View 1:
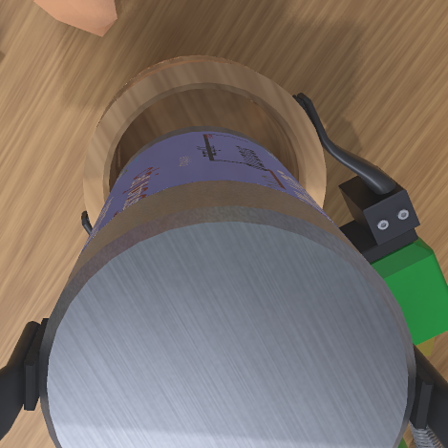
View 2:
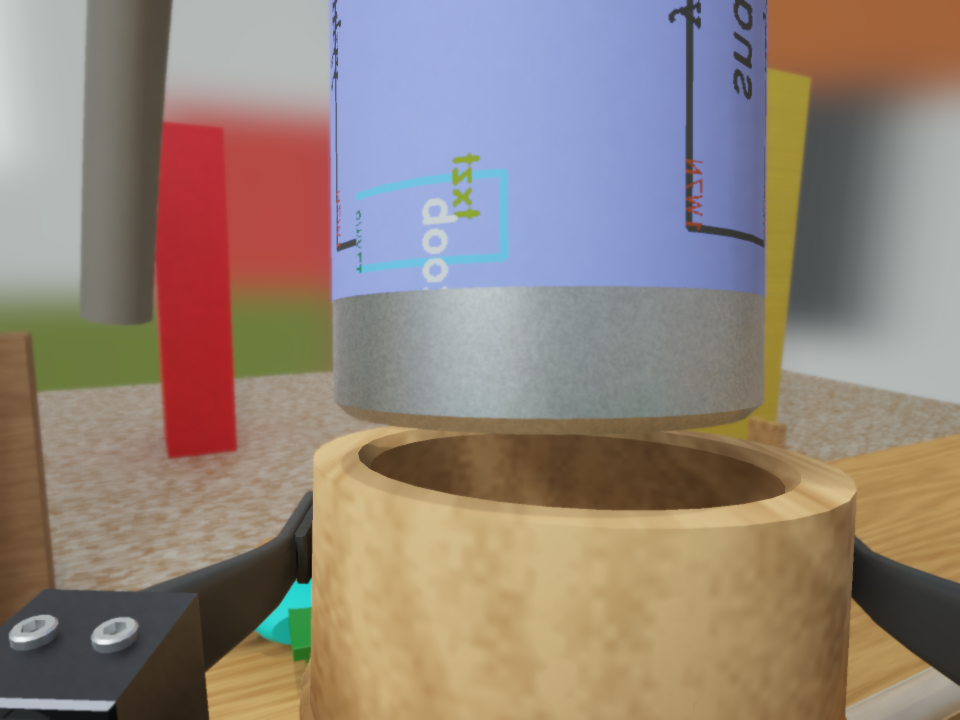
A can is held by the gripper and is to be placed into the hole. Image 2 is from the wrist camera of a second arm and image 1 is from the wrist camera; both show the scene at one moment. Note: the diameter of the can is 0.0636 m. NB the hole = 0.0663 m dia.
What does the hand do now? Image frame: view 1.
Swing the can's back end 2° right, pivoting on its leading end. Move the can 1 mm right and 10 mm up in the image. Then slide it straight in.
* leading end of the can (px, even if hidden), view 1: (202, 219)
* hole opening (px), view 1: (204, 185)
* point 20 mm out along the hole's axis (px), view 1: (209, 199)
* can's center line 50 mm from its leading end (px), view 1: (209, 271)
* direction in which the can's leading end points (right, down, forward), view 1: [0.04, -0.24, 0.97]
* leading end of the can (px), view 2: (541, 407)
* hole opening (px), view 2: (569, 452)
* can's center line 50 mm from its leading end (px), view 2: (541, 84)
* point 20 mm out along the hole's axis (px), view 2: (573, 334)
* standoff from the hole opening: 8 mm
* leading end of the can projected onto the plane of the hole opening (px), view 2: (540, 461)
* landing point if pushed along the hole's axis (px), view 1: (200, 212)
